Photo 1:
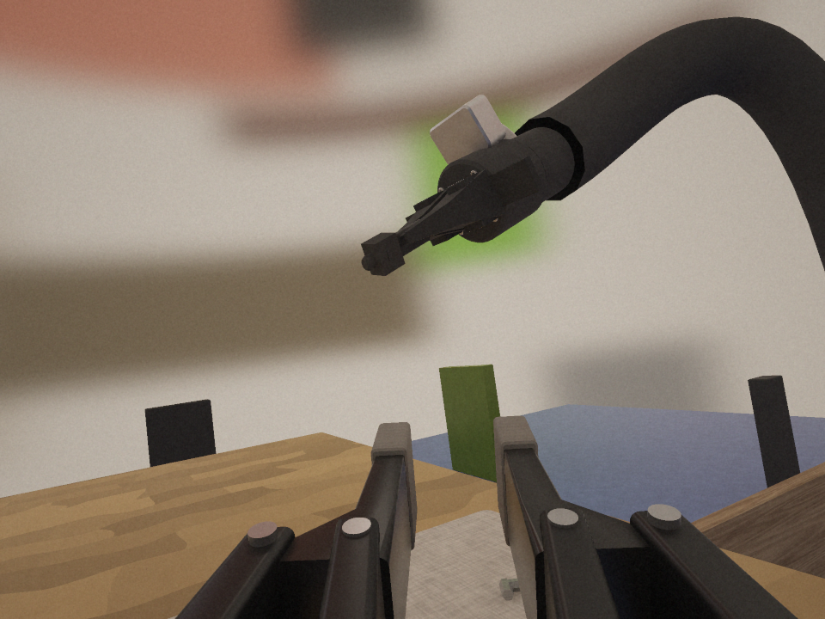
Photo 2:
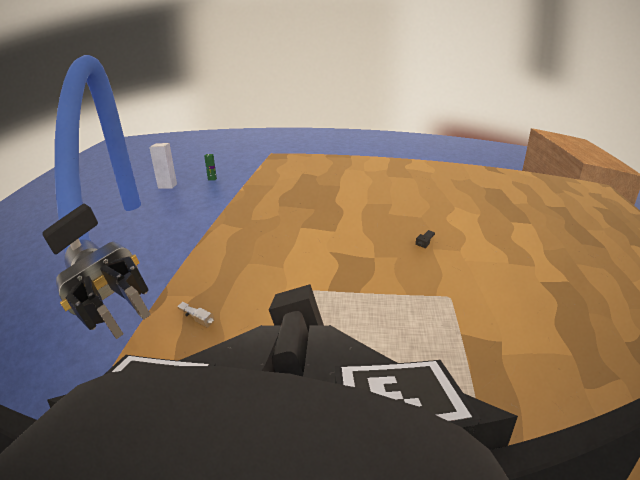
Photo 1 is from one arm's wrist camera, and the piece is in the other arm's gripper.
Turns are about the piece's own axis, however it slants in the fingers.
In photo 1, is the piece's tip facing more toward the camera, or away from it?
Toward
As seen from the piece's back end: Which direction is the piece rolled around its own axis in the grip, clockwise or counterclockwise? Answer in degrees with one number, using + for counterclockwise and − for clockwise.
16
